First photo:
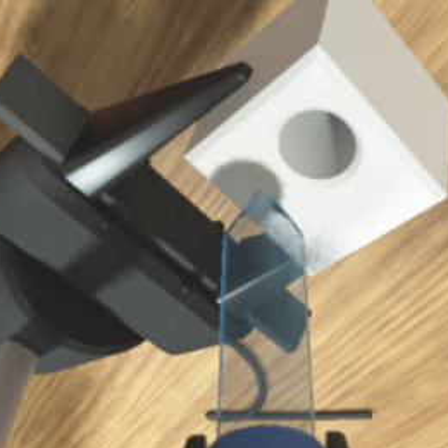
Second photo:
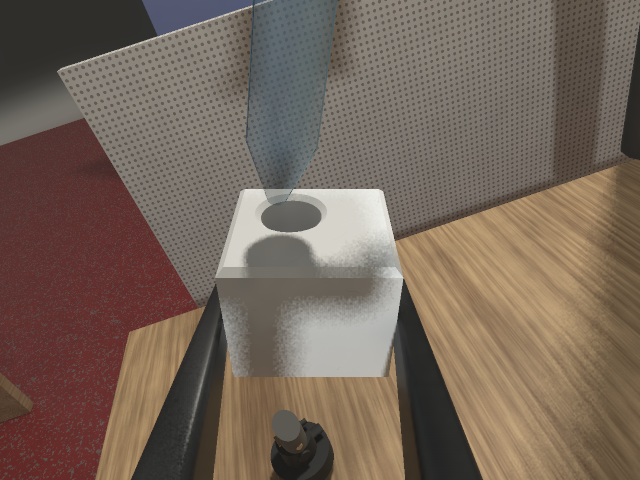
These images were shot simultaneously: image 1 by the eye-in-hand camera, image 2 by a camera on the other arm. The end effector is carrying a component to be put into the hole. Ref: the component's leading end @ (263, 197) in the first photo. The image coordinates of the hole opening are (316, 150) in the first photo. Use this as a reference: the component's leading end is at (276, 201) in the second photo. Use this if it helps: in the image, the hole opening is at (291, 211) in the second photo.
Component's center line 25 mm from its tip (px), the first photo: (264, 272)
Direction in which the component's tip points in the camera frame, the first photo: [-0.02, -0.82, 0.58]
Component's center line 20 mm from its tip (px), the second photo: (283, 128)
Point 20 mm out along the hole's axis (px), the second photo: (288, 151)
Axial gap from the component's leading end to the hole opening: 10.8 mm
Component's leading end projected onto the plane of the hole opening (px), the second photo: (278, 234)
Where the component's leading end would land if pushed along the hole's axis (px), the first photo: (270, 169)

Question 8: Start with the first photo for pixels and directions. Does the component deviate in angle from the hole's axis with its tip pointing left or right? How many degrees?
10 degrees left

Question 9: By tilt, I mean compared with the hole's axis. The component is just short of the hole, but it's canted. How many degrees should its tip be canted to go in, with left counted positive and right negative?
-10°

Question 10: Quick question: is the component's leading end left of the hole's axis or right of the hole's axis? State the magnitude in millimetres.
9.4 mm left

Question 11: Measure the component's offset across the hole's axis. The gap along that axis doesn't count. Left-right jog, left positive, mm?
-9.4 mm

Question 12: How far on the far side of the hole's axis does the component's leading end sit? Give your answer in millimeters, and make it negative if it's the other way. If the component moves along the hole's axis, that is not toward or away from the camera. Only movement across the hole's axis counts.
8.3

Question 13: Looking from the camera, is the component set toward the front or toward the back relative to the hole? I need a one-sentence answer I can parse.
It is set toward the back.

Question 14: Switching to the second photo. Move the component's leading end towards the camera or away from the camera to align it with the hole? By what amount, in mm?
11.8 mm away

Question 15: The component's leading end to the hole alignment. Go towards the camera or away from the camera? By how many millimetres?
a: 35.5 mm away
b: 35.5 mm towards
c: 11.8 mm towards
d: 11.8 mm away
d
